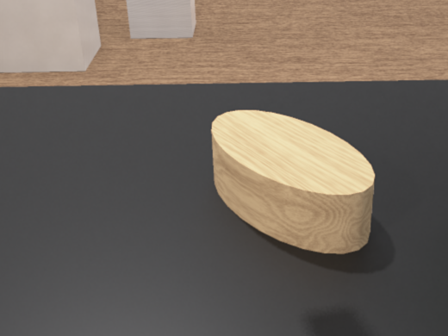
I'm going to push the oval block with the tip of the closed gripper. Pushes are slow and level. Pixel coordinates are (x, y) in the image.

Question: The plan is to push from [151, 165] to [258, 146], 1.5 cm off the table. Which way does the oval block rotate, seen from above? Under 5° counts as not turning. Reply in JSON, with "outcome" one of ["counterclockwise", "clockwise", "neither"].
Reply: {"outcome": "clockwise"}
